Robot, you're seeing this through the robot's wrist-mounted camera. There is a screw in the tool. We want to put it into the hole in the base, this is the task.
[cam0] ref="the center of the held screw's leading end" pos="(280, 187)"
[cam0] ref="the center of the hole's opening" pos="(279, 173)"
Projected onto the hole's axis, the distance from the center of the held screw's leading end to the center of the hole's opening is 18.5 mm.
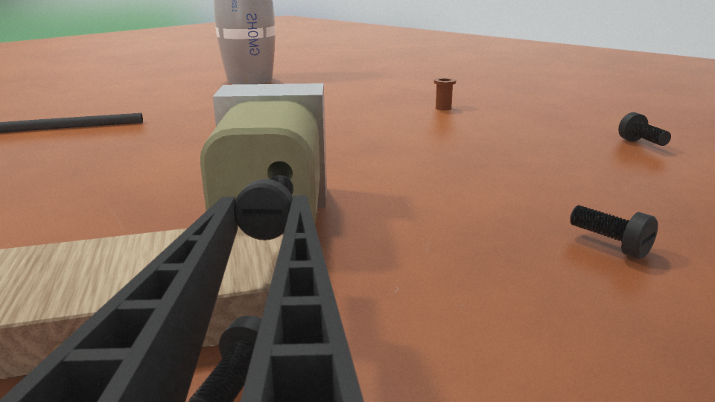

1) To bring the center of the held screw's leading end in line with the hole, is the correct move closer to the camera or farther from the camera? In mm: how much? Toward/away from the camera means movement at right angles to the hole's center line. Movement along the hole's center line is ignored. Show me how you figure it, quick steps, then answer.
Tip at (280, 187), hole at (279, 173)
Gap along the axis ≈ 18.5 mm
Pushed straight in, it lands at (286, 166)
Its miss has a component of 7.6 px closer to the camera
Scale that way ≈ 2.85 px/mm
Offset = 7.6 / 2.85 = 2.7 mm
Final answer: Farther, 2.7 mm
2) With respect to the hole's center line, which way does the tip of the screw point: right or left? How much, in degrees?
Right, 7°
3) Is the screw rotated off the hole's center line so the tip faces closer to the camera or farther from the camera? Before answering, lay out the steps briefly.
Tip at (280, 187)
20 mm back along its center line: (267, 206)
If it were straight, that would be at (273, 215)
The difference has a component of 7.1 px closer to the camera
At about 3.42 px/mm, that's 7.1 / 3.42 = 2.1 mm
Its rear end leans asin(2.1 / 20) = 6° that way, so its tip points farther from the camera
Final answer: Farther
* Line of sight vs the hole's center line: 21°
